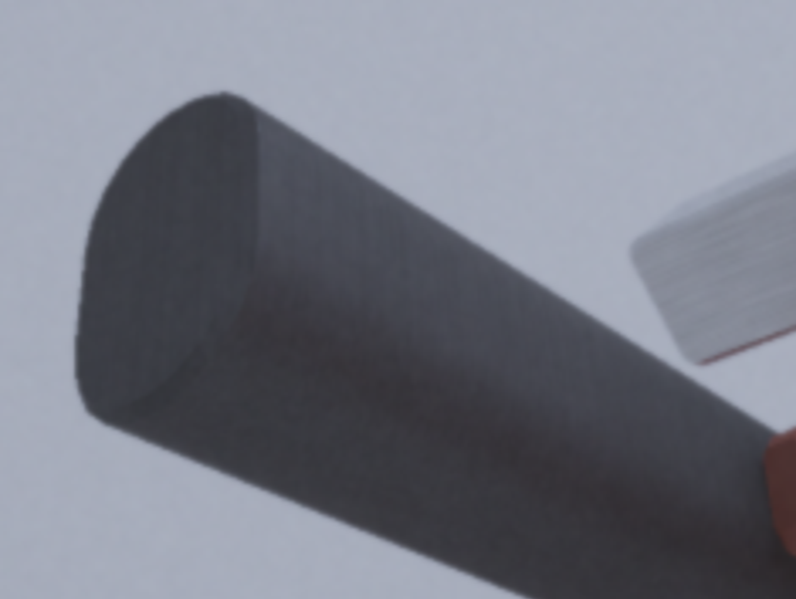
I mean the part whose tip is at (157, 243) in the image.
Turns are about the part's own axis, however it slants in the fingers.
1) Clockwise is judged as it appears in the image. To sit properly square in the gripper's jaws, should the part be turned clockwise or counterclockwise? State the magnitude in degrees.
Clockwise, 6°
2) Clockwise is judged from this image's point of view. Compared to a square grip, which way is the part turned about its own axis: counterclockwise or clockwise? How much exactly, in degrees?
Counterclockwise, 6°
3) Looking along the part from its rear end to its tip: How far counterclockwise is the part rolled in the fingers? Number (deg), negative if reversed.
-6
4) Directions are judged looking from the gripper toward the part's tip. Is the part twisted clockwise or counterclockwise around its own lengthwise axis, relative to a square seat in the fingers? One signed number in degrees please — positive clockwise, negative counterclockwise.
6
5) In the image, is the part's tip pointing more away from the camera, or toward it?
Toward
